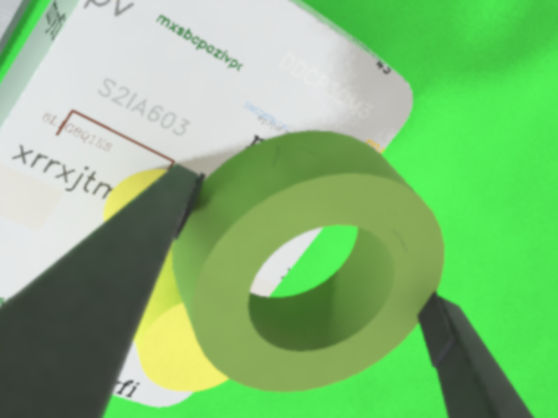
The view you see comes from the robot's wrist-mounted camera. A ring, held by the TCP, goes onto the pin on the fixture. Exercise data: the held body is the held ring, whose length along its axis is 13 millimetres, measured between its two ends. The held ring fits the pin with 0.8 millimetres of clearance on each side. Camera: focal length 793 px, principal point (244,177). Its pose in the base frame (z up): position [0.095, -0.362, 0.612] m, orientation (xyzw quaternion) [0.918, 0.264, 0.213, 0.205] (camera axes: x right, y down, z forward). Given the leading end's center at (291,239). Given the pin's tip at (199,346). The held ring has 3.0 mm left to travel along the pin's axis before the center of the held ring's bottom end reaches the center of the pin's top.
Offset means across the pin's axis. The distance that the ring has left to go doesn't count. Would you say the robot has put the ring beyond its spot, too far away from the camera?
No
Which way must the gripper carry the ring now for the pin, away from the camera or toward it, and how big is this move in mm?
Away from the camera, 14.4 mm.
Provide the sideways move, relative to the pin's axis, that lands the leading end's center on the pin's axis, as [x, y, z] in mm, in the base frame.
[0.7, -24.6, 0.0]
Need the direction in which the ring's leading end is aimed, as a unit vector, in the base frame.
[0.00, 0.00, -1.00]
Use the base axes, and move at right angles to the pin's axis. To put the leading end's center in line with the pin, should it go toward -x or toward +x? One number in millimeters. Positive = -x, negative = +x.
-0.7
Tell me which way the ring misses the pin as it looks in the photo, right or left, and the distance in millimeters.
Right, 19.9 millimeters
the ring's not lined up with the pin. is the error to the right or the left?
to the right
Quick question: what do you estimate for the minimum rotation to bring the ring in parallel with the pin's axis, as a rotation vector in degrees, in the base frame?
[0, 0, 0]
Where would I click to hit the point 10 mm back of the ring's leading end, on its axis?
(315,279)
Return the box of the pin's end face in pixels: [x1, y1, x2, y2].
[139, 297, 257, 391]
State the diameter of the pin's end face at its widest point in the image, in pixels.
122
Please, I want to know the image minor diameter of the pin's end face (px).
89
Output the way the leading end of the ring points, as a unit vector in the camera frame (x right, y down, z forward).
[-0.28, -0.49, 0.83]
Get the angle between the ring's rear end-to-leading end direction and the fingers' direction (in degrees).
24
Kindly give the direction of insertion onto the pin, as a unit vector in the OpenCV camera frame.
[-0.28, -0.49, 0.83]
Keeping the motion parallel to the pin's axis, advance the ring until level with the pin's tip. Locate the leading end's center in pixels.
(285,228)
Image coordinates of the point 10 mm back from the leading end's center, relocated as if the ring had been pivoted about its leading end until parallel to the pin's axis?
(315,279)
